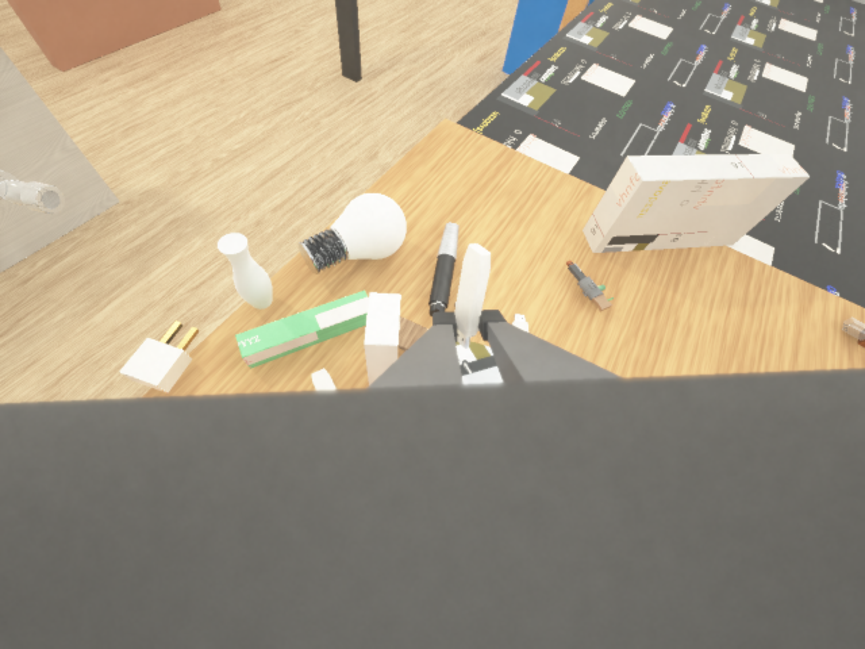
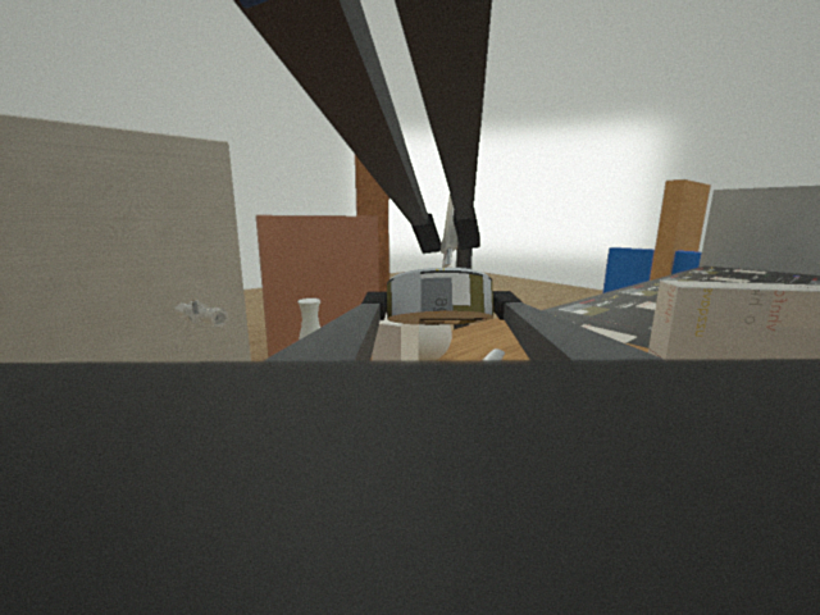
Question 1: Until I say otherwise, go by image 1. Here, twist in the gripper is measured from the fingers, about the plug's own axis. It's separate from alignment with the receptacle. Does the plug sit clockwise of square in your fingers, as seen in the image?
No
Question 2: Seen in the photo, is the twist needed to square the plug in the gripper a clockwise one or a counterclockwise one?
It's a clockwise twist.
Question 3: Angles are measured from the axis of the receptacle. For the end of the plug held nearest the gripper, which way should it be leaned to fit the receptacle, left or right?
left
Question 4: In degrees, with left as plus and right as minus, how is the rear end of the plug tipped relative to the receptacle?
-9°
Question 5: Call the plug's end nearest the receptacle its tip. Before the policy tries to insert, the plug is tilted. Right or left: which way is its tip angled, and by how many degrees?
Left, 9 degrees
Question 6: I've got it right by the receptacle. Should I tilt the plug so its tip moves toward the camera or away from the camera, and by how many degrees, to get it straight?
Tip away from the camera, 4°
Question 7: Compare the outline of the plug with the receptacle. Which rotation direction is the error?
Counterclockwise
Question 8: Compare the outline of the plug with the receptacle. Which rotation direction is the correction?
Clockwise
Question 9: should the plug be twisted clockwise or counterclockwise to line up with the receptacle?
clockwise
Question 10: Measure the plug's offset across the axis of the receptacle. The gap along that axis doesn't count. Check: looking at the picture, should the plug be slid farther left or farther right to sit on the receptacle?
Farther right
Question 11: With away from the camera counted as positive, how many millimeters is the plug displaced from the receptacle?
5.1 mm
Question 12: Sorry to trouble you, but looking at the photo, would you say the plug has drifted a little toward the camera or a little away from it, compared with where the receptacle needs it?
away
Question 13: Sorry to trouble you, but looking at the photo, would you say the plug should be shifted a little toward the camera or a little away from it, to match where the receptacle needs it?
toward
